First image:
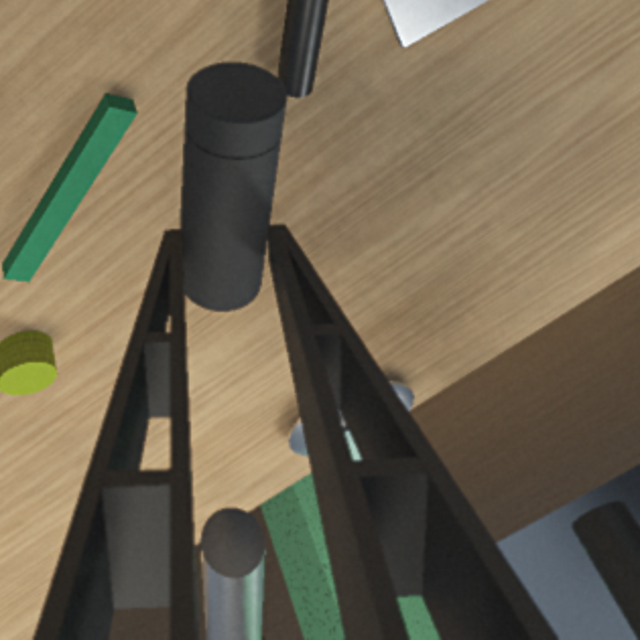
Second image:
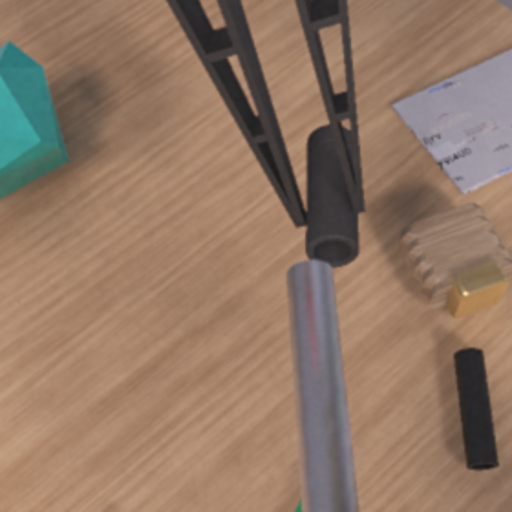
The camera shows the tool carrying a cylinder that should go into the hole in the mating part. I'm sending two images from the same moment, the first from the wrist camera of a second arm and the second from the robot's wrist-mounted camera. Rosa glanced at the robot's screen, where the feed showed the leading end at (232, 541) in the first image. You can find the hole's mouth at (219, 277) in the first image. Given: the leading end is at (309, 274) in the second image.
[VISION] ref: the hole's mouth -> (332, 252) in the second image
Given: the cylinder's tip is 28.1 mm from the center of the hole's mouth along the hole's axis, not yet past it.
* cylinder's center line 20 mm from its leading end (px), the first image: (233, 591)
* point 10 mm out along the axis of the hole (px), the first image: (216, 313)
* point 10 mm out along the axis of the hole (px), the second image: (332, 282)
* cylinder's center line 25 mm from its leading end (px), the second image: (318, 373)
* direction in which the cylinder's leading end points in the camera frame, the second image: [-0.05, -0.88, 0.48]
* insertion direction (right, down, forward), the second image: [0.03, -0.88, 0.48]
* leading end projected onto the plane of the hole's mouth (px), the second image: (310, 178)
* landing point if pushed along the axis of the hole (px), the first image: (246, 449)

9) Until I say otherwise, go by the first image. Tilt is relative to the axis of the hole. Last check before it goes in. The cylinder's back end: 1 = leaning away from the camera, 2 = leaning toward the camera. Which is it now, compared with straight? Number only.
1

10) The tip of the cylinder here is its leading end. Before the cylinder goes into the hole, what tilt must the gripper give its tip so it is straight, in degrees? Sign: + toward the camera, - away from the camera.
-1.9°

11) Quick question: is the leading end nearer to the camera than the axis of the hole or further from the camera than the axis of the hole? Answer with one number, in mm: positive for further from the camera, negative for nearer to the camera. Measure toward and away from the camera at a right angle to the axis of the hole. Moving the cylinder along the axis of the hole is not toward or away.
-30

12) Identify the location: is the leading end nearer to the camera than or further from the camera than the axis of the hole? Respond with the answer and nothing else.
nearer

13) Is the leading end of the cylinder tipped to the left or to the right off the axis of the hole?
left

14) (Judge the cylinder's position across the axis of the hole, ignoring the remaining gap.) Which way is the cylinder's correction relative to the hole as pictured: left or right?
Left
